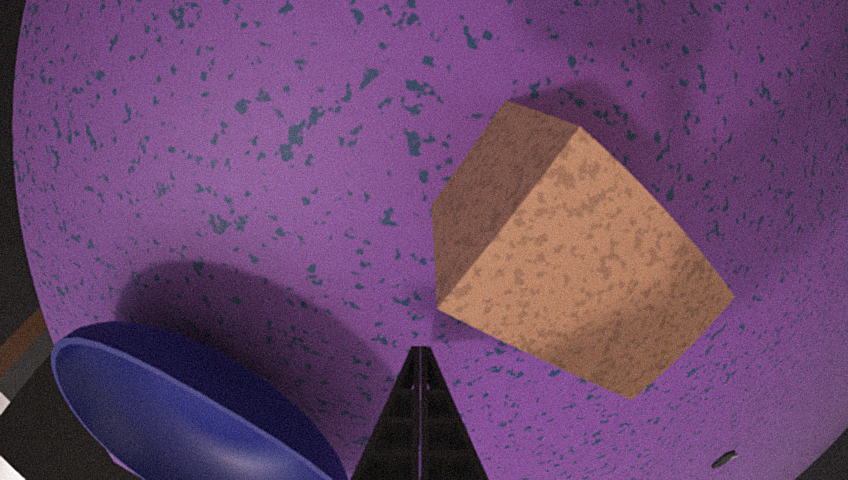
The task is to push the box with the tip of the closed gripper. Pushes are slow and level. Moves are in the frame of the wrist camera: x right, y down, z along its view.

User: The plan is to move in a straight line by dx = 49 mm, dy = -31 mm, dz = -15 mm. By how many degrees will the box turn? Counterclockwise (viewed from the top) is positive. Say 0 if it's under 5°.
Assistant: 33

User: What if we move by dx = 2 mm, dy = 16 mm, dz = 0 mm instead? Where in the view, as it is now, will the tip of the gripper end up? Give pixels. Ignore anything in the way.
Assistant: (427, 404)
